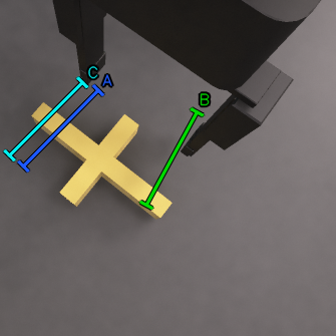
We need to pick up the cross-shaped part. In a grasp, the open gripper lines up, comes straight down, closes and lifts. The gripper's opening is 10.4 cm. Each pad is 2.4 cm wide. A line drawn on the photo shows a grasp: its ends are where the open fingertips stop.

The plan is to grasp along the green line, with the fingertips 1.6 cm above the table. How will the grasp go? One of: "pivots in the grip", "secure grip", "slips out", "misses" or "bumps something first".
bumps something first
